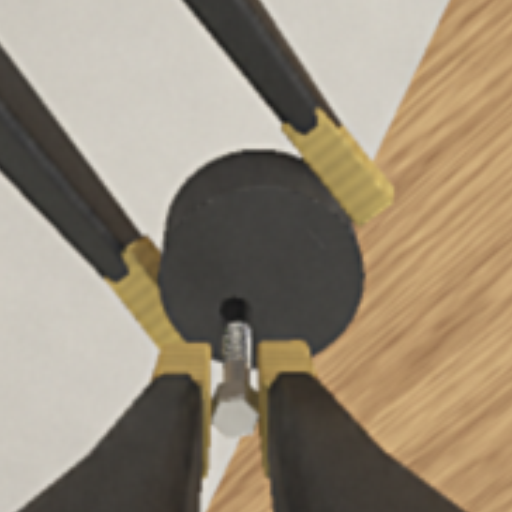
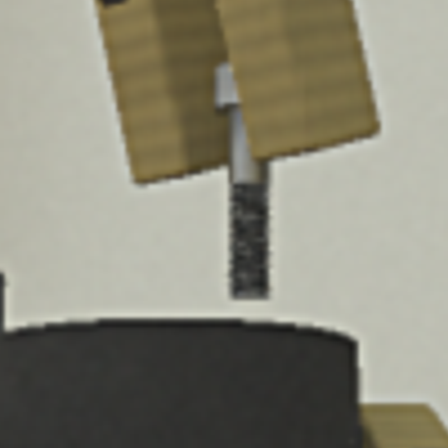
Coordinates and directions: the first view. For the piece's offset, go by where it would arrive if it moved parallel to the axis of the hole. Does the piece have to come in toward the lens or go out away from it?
in
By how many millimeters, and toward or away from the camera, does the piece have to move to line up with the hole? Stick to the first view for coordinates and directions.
1.1 mm toward the camera.
